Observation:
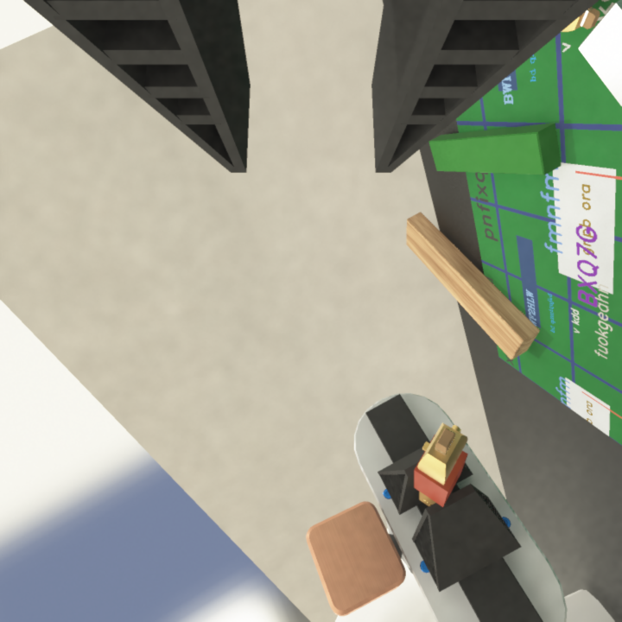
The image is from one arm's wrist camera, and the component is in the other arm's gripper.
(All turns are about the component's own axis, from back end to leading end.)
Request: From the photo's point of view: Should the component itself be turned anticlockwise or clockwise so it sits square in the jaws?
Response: Clockwise
